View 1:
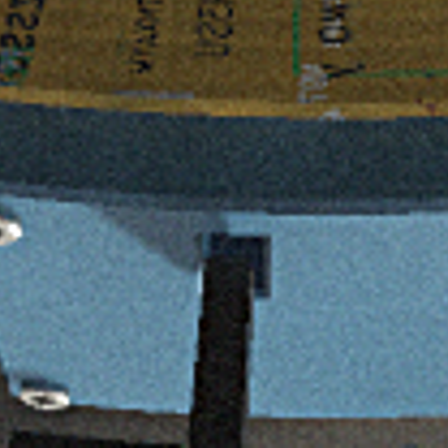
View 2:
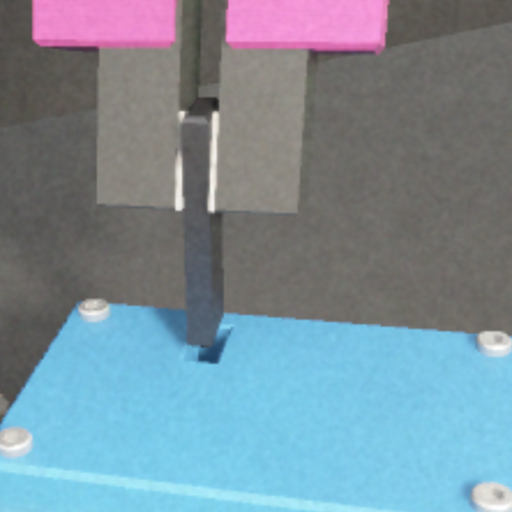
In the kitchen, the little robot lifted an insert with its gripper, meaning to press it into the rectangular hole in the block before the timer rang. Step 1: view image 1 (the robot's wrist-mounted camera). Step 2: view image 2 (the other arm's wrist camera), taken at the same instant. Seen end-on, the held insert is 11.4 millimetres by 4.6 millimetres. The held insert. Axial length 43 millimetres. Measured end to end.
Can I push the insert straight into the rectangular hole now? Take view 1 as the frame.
Yes. It's lined up and straight, so push it straight in.
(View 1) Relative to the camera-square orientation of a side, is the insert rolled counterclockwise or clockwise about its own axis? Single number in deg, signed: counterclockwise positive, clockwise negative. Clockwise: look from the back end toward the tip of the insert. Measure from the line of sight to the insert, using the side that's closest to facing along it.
+4
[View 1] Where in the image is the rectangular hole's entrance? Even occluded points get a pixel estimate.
(233, 267)
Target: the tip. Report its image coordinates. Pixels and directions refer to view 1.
(231, 278)
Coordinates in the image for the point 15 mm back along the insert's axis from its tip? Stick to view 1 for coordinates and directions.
(221, 403)
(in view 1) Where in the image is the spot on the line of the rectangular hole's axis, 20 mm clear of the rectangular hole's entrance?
(220, 436)
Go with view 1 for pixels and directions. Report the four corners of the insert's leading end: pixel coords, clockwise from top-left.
(213, 254), (245, 255), (247, 300), (217, 299)
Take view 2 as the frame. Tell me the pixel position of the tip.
(205, 333)
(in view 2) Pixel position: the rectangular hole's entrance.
(206, 342)
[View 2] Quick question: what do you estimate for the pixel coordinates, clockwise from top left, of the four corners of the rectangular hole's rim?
(197, 323), (229, 326), (215, 361), (182, 358)
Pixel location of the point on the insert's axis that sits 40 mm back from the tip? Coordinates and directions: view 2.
(201, 124)
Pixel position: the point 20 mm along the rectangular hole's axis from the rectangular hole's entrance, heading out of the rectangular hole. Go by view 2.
(204, 244)
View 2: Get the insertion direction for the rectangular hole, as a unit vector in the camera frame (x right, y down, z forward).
[0.06, 0.83, 0.55]
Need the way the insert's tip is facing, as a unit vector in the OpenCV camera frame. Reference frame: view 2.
[0.06, 0.84, 0.55]
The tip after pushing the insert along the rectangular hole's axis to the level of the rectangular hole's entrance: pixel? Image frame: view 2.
(205, 340)
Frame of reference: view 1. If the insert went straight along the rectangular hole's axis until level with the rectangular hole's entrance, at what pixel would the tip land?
(231, 265)
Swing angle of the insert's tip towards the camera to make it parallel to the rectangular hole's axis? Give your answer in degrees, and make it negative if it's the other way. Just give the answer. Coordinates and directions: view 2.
0
